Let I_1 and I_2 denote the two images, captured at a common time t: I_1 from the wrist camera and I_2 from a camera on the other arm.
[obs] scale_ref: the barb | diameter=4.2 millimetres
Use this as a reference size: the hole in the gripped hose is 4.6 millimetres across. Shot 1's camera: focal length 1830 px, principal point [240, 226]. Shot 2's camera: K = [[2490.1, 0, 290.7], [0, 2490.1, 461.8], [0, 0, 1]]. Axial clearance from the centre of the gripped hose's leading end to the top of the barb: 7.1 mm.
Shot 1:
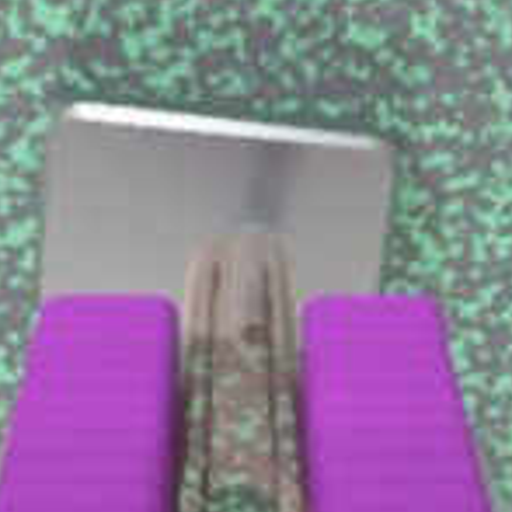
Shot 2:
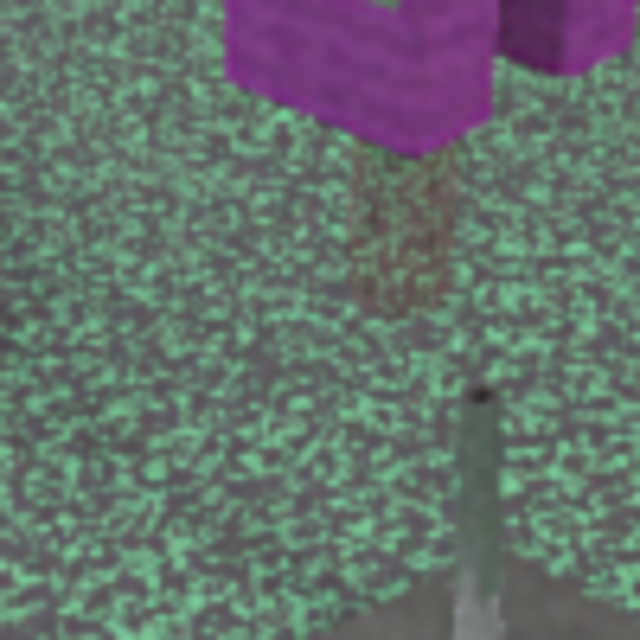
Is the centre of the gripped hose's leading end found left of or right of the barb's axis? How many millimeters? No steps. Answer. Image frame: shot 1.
1 mm left
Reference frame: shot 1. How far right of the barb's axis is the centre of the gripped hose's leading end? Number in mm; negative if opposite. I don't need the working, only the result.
-1
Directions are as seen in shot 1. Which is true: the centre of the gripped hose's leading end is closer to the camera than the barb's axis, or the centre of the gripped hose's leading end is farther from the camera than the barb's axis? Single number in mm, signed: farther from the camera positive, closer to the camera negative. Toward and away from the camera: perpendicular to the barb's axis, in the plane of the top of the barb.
-7
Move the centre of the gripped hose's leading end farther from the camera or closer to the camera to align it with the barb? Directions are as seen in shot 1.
Farther
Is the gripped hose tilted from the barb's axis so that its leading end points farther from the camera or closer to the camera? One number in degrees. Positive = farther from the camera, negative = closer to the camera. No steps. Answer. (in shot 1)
-4
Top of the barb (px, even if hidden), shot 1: [254, 335]
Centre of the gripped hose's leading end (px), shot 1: [240, 278]
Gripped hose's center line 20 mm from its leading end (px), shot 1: [240, 392]
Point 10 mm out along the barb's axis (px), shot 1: [255, 381]
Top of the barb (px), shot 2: [480, 395]
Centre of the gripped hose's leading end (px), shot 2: [398, 294]
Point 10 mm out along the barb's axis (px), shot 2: [481, 283]
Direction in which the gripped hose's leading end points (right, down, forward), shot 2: [-0.02, 0.83, 0.56]
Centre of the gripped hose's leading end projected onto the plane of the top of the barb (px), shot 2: [399, 372]
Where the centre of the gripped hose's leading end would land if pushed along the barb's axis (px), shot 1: [240, 250]
